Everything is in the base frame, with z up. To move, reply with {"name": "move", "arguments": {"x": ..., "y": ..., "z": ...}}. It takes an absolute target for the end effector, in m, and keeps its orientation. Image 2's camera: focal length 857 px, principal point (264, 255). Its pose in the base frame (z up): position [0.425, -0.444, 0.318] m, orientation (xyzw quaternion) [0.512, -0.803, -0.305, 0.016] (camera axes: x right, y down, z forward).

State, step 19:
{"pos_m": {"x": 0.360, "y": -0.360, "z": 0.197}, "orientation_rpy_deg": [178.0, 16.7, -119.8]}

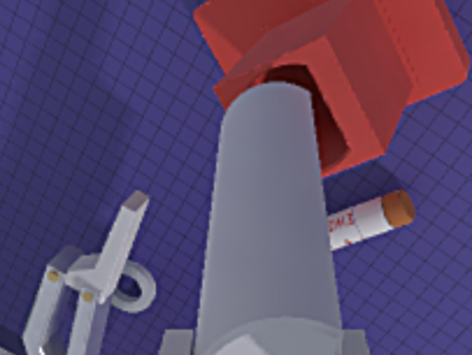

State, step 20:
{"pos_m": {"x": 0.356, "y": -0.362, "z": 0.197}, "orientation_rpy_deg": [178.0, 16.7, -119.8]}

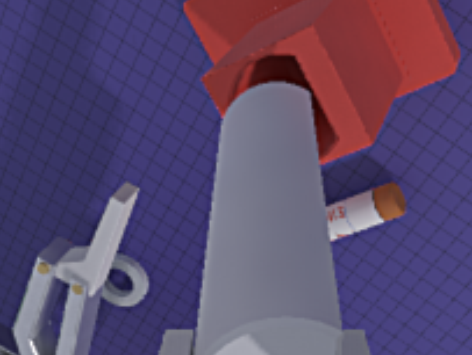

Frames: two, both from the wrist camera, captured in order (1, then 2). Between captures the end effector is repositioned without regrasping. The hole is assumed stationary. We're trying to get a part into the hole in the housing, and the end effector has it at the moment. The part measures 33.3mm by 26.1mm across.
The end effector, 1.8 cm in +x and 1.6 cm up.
{"name": "move", "arguments": {"x": 0.374, "y": -0.362, "z": 0.213}}

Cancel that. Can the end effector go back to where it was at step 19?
{"name": "move", "arguments": {"x": 0.360, "y": -0.360, "z": 0.197}}
